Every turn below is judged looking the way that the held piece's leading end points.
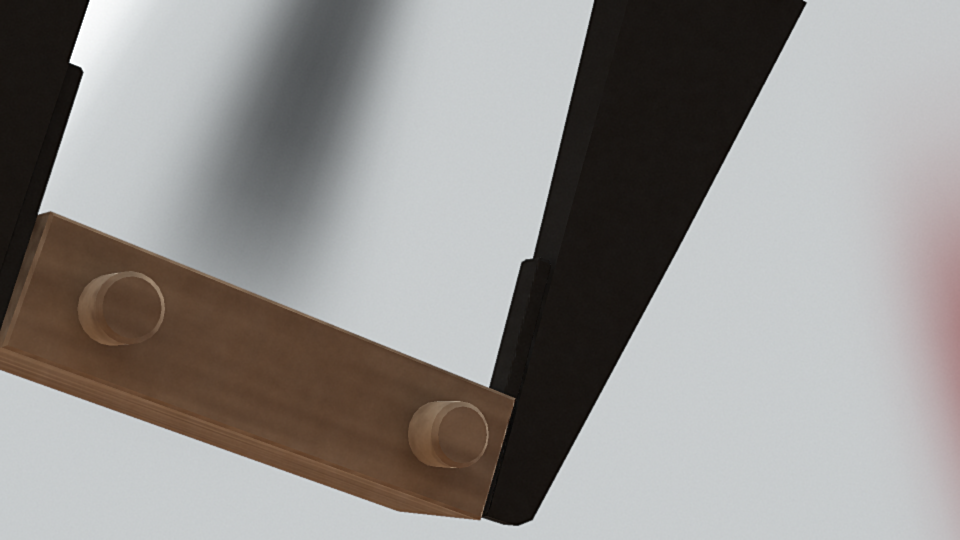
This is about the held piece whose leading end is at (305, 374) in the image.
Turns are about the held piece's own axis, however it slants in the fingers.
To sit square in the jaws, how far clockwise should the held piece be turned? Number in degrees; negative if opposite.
1.7
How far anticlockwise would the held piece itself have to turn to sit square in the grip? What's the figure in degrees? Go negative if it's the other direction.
-1.7
